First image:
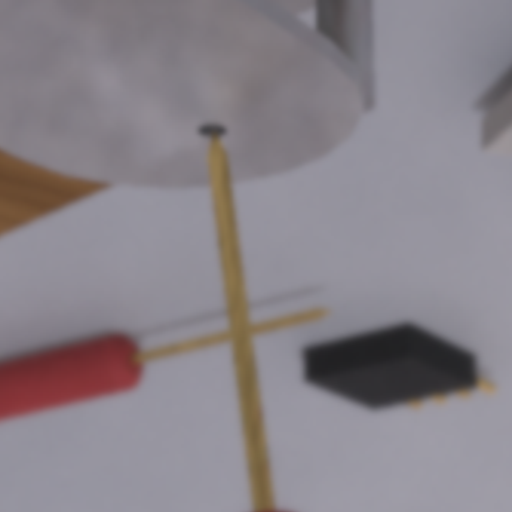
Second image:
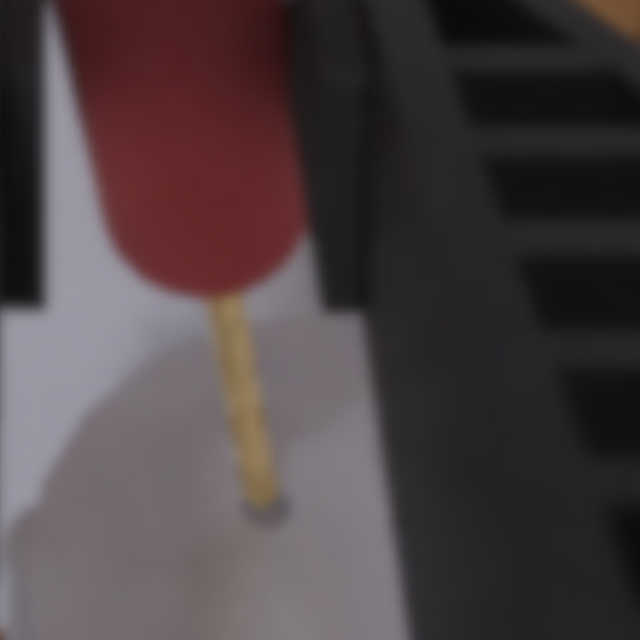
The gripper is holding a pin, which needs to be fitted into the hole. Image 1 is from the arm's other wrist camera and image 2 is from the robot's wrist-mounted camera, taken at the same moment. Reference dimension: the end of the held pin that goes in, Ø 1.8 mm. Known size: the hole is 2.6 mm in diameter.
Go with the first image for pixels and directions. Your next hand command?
Tilt the pin's rear end 6° to the left and 14° further from the camera, pivoting on its tip. Then push it straight in.
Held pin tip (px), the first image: x=214, y=132
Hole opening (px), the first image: x=212, y=130
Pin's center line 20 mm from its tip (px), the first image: x=239, y=324
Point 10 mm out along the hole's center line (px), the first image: x=213, y=238
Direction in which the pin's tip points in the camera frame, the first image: [-0.14, -0.88, 0.46]
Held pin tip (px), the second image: x=263, y=506
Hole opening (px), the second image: x=266, y=507
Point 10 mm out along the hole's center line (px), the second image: x=272, y=397
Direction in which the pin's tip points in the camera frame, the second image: [0.14, 0.58, 0.80]
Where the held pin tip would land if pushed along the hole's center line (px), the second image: x=263, y=508
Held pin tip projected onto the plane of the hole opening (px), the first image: x=214, y=130

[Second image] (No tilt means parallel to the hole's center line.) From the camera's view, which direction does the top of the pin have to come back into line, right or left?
Right

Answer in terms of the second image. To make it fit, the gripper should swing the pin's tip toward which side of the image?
Left
